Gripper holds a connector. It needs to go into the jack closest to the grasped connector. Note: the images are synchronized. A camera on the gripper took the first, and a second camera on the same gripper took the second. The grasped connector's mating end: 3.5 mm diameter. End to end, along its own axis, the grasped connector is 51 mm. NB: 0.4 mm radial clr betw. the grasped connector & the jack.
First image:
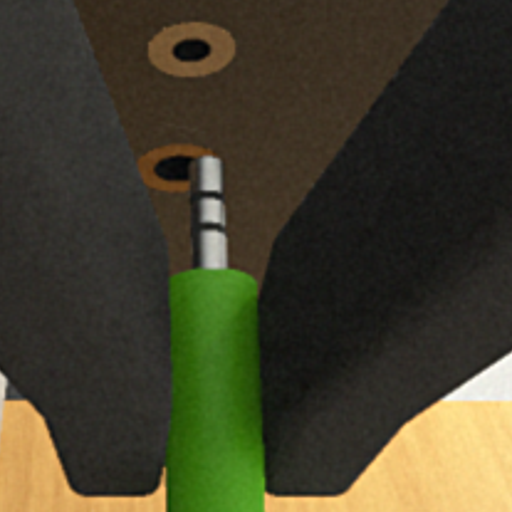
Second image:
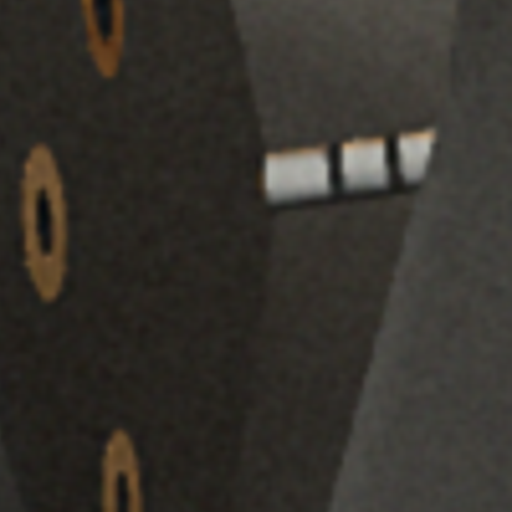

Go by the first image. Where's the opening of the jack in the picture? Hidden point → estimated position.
[191, 50]
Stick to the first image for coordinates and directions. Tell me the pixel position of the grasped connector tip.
[206, 161]
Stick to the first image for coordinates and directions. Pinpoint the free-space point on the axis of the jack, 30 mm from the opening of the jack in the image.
[199, 304]
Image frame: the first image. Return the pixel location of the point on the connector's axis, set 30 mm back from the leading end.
[213, 442]
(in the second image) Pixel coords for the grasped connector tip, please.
[262, 184]
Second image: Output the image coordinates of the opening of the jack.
[44, 222]
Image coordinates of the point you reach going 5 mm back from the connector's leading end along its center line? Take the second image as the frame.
[344, 173]
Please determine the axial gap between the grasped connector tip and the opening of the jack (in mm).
14 mm
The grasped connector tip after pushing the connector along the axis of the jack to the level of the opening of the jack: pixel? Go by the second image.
[40, 207]
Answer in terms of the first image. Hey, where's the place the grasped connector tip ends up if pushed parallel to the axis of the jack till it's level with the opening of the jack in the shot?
[202, 50]
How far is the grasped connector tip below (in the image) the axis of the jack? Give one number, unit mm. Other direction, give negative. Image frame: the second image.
-1
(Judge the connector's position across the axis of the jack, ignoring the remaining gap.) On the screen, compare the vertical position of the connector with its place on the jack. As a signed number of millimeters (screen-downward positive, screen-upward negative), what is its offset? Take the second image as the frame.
-1 mm
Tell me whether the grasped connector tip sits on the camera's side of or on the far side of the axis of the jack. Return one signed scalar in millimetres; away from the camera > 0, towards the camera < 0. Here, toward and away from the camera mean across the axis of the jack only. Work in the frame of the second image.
-1
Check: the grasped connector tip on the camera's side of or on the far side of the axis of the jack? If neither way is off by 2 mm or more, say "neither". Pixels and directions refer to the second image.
neither
